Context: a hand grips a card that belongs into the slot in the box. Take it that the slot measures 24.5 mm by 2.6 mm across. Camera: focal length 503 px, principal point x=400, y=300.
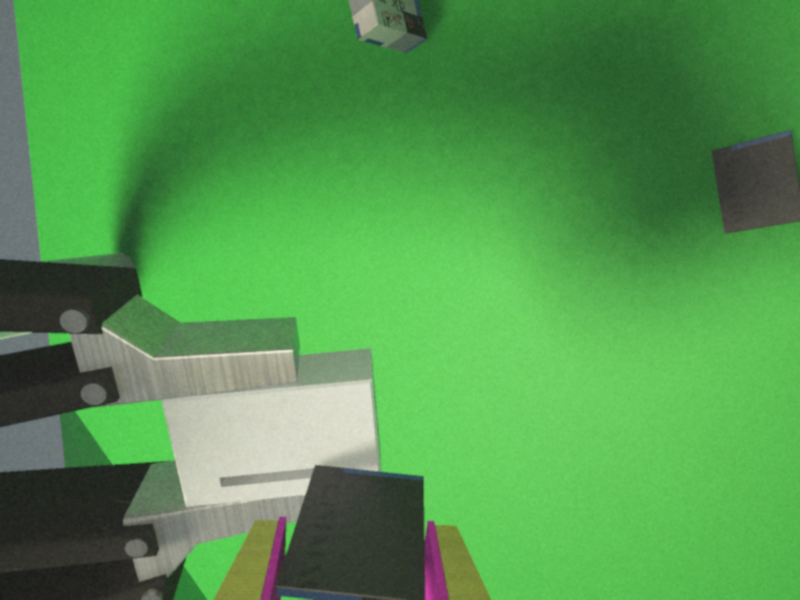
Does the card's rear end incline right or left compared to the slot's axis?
Left
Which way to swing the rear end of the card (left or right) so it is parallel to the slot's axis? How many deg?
Right, 6°
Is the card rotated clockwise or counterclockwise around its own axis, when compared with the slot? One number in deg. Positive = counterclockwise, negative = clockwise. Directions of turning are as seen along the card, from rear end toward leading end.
-9
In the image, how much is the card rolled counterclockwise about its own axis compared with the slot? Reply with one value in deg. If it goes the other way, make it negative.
-9
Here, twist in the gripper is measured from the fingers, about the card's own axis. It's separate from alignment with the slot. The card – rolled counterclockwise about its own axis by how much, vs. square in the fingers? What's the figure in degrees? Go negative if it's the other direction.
0
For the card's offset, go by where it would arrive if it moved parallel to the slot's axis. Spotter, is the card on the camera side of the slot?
Yes
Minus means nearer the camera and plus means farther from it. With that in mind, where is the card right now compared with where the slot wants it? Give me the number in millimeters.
-4.0 mm
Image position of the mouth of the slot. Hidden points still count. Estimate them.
x=275, y=476
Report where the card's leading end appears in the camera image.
x=369, y=473
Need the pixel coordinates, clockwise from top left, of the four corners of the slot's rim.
x=219, y=477, x=330, y=466, x=331, y=476, x=221, y=487
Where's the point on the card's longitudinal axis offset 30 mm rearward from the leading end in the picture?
x=351, y=589
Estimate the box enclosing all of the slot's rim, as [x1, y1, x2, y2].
[219, 466, 331, 487]
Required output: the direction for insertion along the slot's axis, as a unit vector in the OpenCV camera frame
[-0.07, -0.29, 0.95]
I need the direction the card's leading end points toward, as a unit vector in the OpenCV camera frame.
[0.04, -0.30, 0.95]
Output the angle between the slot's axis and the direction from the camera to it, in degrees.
37°
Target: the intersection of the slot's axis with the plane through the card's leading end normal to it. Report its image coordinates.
x=274, y=481
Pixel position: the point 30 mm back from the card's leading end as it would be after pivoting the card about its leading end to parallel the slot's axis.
x=370, y=587
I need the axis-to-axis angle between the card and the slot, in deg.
6°
